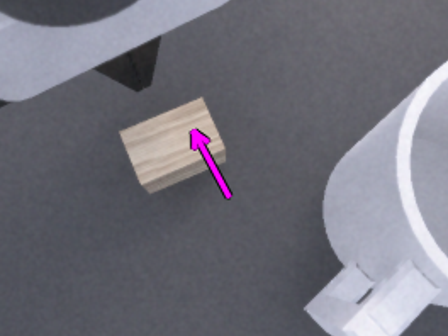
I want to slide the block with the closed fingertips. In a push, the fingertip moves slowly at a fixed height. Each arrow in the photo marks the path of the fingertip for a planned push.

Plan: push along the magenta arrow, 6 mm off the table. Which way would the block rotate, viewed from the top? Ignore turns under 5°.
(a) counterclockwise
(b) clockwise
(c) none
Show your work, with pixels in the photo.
The push goes from (228, 195) to (194, 132).
In the photo, it goes mostly up.
The center of mass is at (175, 147). Projected to the push's height, it's at (176, 151).
The push's line passes right of the center of mass.
Pushing up, right of the center of mass, turns it counterclockwise.
Answer: a
